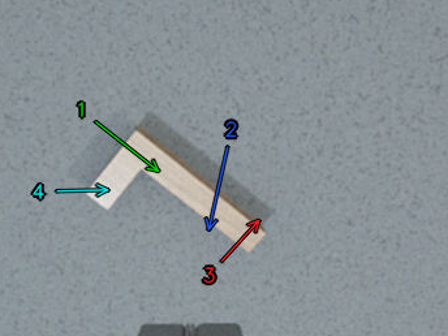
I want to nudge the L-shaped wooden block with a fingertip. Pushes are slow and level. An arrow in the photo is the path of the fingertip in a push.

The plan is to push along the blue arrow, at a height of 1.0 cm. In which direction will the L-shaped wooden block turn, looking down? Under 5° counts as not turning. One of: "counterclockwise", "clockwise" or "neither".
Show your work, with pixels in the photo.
The push goes from (227, 146) to (208, 229).
In the photo, it goes mostly down.
The center of mass is at (175, 186).
The push's line passes right of the center of mass.
Pushing down, right of the center of mass, turns it clockwise.
Answer: clockwise
